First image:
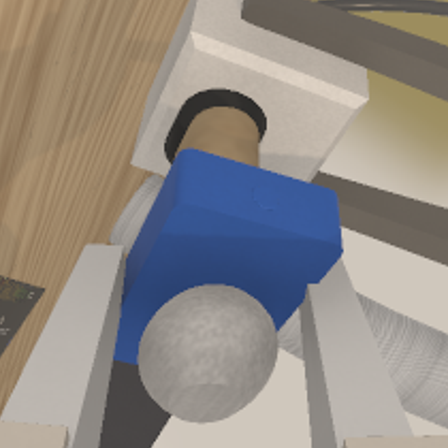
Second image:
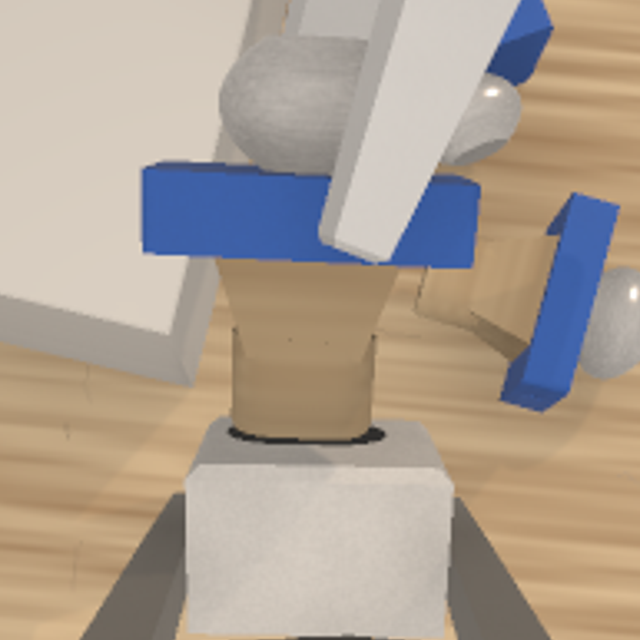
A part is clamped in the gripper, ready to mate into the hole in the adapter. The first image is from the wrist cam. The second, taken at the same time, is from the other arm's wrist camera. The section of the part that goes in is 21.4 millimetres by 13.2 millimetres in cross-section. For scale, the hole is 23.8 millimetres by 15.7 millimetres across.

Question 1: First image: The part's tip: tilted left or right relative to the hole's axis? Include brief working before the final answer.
Tip at [215, 145]
50 mm back along its center line: [205, 381]
If it were straight, that would be at [182, 379]
The difference has a component of 23.8 px right
At about 6.77 px/mm, that's 23.8 / 6.77 = 3.5 mm
Its tail end leans asin(3.5 / 50) = 4° that way, so its tip points left
Answer: left
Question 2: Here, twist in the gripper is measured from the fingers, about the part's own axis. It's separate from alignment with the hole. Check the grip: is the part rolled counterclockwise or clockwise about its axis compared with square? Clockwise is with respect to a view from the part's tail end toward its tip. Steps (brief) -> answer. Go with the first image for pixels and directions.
Across its tip, its midline runs from [184, 136] to [246, 155]
Square in the fingers, that would run from [182, 144] to [248, 147]
So it's rolled about 19° clockwise
Answer: clockwise
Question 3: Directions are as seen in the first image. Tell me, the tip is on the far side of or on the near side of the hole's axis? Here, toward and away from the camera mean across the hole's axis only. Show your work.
The first image: tip at [215, 145], hole at [214, 137]
The second image: tip at [300, 426], hole at [306, 432]
Let g be the gap along the axis, d the offset away from the first image's camera, and s the offset to the right in the first image
s ≈ 0.5 mm
In the first image it looks 1.5 mm out along the axis: 0.69 g + 0.72 d = 1.5
In the second image it looks 0.8 mm out along the axis: 0.98 g - 0.06 d - 0.21 s = 0.8
Solving: g = 1.0 mm, d = 1.1 mm
Answer: far side
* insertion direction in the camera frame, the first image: [0.08, -0.71, 0.70]
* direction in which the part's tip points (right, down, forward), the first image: [0.01, -0.72, 0.70]
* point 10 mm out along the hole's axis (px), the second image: [308, 367]
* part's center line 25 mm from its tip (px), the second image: [307, 259]
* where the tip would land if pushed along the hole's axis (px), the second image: [300, 433]
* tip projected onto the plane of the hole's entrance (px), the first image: [216, 142]
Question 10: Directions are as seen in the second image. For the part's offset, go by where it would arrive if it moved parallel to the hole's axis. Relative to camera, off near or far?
Near
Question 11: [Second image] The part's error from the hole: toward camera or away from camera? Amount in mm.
Toward camera, 0.7 mm.
